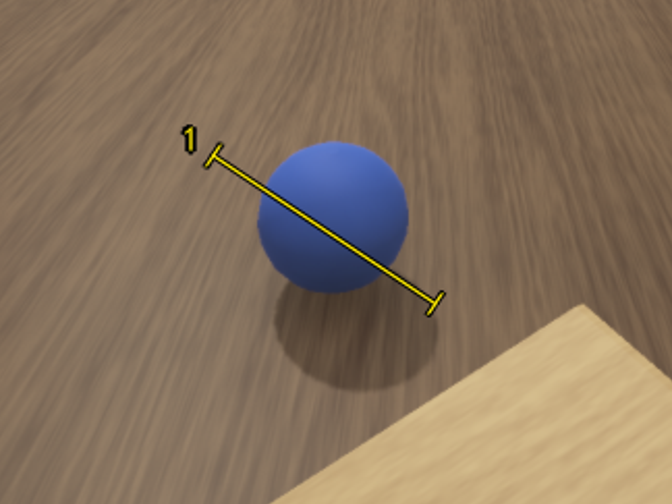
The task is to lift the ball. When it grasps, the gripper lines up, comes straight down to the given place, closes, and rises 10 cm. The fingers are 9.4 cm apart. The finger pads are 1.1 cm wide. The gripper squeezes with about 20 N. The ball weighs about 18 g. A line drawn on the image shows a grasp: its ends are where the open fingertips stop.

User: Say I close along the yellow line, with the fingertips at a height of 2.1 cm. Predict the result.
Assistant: It's held firmly, and lifts cleanly.
